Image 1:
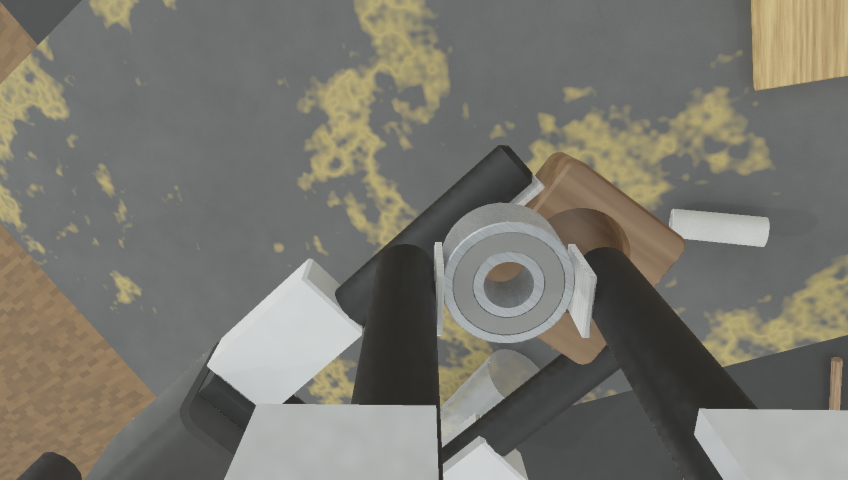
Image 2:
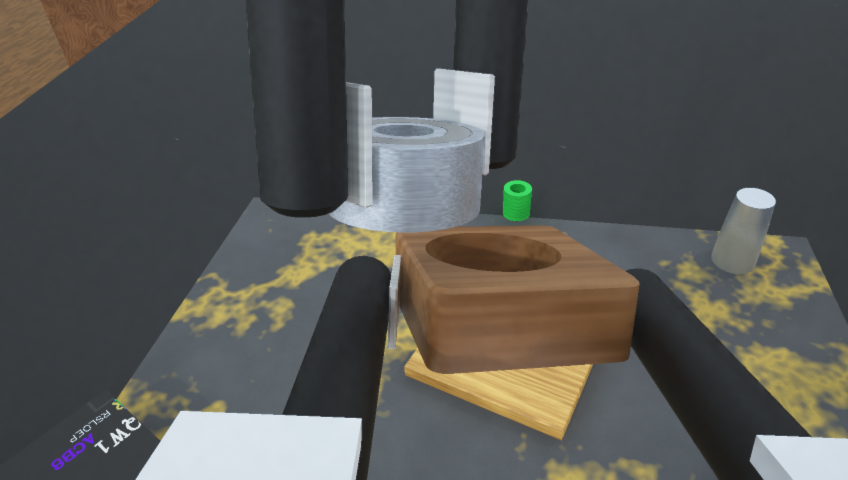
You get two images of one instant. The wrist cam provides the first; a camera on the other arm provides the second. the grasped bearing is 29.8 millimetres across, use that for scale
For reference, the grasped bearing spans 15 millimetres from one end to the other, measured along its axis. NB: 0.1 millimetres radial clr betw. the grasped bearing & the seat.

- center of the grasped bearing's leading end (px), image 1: (500, 260)
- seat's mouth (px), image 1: (576, 261)
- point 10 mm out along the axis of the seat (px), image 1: (589, 274)
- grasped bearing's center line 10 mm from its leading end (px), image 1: (506, 276)
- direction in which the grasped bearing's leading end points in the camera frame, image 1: [-0.01, -0.34, 0.94]
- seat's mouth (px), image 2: (492, 250)
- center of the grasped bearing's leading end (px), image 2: (403, 206)
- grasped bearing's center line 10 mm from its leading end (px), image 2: (403, 155)
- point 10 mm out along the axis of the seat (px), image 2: (495, 206)
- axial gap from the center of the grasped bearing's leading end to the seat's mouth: 12 mm
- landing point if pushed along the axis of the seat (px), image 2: (401, 266)
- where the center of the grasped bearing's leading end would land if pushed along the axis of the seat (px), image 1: (491, 245)
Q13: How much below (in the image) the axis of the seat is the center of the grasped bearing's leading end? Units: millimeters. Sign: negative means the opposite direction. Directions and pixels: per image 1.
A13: -5
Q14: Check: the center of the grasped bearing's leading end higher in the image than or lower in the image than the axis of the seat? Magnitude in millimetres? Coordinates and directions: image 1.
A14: 5 mm higher
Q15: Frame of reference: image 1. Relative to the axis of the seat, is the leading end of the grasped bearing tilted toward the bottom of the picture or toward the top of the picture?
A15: up
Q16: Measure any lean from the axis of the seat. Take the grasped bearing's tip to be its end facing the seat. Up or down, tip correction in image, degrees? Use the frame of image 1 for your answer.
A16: Down 3°
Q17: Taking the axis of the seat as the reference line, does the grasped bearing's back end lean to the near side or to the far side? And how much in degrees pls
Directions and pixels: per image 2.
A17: 5 degrees to the near side
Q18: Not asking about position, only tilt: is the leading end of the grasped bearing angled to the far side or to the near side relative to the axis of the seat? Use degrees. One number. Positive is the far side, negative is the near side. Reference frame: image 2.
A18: 5
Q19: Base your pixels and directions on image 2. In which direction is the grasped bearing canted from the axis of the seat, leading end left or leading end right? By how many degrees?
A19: 0 degrees
